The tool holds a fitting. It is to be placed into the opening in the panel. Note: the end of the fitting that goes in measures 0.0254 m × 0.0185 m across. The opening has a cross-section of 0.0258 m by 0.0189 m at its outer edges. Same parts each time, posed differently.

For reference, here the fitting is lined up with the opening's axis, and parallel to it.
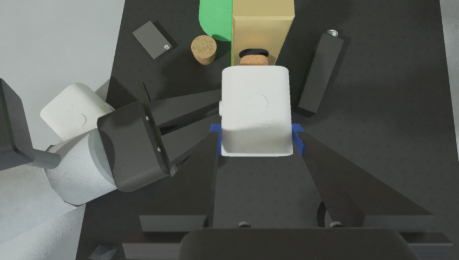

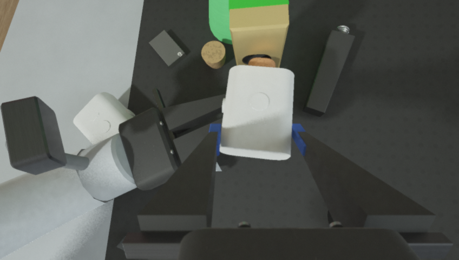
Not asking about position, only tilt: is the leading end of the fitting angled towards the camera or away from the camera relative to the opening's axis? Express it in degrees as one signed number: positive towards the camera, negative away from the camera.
-8
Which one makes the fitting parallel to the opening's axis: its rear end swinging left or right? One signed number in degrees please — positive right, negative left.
6
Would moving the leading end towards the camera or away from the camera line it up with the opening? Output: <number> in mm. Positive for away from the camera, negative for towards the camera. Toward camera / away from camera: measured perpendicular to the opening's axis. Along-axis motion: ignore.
1
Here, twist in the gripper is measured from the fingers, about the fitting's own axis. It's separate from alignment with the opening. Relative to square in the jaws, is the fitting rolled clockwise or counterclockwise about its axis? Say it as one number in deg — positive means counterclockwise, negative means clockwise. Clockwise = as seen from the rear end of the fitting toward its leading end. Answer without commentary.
3
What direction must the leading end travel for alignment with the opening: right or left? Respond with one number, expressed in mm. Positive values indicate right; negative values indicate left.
-5
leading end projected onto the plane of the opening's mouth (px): (261, 58)

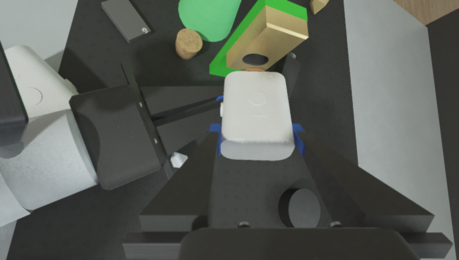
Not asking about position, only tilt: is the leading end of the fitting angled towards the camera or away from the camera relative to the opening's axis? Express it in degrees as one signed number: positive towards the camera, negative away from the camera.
-21
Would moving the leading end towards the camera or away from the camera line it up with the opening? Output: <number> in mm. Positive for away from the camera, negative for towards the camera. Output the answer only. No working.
-4
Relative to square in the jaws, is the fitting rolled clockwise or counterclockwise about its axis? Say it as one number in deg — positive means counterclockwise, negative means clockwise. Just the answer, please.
0
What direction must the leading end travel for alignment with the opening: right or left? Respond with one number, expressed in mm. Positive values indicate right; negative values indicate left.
2
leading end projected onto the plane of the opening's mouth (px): (253, 62)

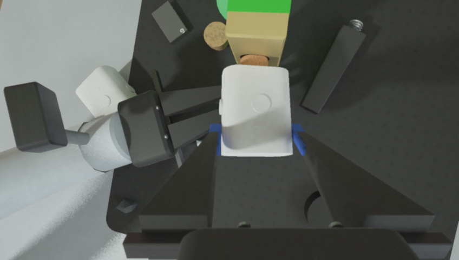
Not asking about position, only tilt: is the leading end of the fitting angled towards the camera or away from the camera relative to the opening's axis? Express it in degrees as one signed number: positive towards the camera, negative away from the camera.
-12
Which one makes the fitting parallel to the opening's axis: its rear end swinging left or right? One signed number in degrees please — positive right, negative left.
-7
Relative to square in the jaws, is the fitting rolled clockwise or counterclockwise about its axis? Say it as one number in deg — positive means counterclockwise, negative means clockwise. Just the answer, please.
-8
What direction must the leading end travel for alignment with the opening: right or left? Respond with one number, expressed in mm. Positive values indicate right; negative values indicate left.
0
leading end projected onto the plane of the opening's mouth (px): (254, 56)

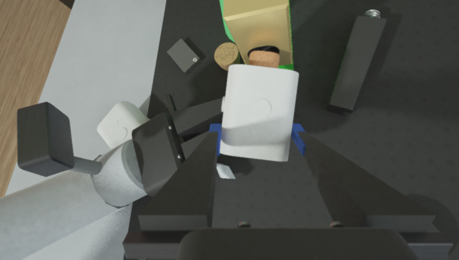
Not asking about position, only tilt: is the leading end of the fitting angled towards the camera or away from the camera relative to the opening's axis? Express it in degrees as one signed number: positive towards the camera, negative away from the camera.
14
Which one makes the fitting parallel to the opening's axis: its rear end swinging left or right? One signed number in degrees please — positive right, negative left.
9
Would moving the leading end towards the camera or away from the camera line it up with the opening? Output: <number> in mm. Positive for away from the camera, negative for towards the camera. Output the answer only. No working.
2
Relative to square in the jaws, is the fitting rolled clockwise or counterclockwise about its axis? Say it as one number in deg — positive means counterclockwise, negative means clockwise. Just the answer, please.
1
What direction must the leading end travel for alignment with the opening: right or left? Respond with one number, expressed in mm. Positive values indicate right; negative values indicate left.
-1
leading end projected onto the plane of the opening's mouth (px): (264, 51)

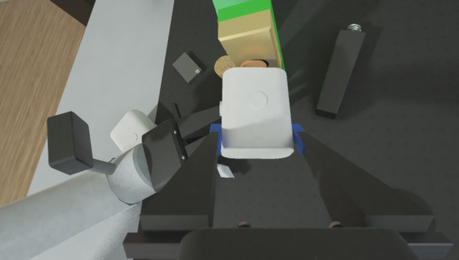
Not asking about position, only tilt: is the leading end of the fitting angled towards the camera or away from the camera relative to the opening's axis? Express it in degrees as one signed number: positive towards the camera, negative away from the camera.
-6
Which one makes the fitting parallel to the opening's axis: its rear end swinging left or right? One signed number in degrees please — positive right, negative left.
0
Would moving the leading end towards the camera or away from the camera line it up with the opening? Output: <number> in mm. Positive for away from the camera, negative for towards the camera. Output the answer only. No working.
7
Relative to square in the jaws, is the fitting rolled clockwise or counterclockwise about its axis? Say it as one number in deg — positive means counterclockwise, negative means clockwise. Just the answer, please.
0
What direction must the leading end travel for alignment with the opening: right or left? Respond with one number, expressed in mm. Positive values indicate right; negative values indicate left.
2
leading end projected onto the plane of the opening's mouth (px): (253, 62)

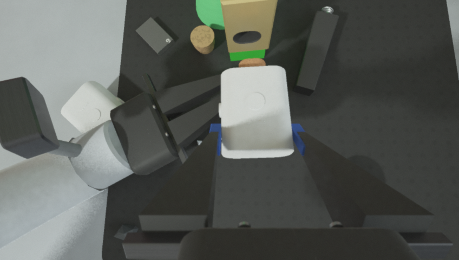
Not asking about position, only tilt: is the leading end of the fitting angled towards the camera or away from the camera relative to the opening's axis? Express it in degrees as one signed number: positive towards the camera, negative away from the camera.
-9
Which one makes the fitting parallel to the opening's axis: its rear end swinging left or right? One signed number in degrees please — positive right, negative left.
1
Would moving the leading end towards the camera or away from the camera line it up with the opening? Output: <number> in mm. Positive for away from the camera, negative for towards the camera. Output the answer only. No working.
0
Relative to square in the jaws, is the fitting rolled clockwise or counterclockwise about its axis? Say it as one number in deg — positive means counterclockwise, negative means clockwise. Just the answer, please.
4
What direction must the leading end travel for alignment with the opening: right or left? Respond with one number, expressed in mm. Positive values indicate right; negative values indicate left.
-3
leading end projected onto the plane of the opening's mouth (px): (249, 37)

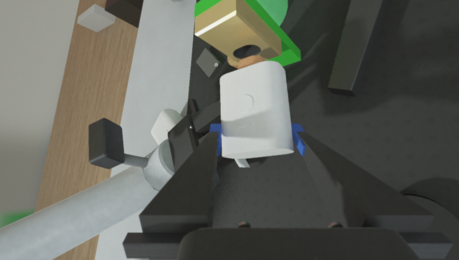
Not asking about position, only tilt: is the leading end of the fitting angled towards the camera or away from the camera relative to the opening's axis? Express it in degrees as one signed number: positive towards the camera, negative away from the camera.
-2
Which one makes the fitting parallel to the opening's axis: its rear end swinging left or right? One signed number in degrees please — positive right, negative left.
-2
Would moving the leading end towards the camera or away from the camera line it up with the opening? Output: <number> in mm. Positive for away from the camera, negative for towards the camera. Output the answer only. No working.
2
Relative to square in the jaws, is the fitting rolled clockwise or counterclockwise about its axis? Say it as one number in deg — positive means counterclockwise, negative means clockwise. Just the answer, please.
31
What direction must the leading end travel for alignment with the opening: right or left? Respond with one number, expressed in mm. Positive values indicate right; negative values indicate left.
-4
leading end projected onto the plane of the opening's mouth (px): (250, 50)
